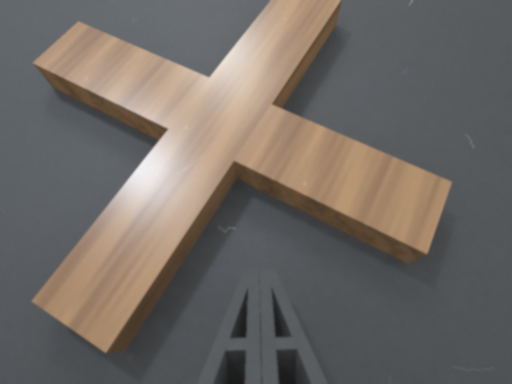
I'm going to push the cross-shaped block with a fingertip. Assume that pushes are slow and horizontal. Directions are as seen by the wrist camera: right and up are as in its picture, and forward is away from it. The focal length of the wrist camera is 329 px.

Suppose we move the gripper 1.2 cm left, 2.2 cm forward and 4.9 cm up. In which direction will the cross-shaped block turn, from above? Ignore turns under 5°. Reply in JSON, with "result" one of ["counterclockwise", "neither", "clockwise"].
{"result": "neither"}
